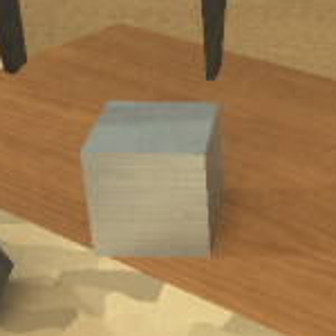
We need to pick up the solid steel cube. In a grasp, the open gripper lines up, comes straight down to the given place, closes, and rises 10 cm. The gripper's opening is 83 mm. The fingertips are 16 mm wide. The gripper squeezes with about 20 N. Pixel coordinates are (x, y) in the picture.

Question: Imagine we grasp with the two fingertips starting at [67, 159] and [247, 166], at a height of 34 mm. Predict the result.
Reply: It's held firmly, and lifts cleanly.
